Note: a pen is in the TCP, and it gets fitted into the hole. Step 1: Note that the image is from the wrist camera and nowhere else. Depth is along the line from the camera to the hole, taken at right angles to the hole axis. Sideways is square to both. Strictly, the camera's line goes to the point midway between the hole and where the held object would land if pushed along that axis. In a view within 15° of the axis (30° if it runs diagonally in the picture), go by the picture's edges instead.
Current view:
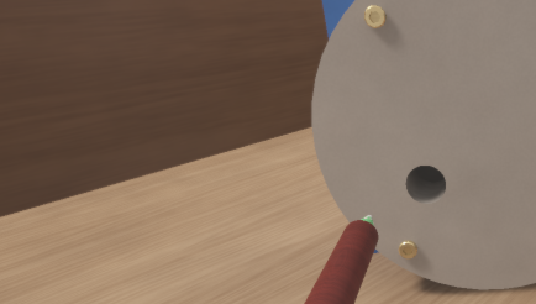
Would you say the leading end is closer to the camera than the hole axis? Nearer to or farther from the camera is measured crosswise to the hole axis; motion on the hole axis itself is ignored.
No
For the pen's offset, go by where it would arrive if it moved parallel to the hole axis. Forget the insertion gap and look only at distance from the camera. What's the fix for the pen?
Move it toward the camera.
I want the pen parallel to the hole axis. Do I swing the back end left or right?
Left
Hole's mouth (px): x=426, y=184
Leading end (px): x=370, y=216
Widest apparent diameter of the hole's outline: 40 px
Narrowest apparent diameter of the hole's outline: 38 px
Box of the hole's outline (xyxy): [405, 165, 446, 203]
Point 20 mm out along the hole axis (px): x=419, y=203
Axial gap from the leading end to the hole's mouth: 25.8 mm
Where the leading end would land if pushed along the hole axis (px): x=384, y=190
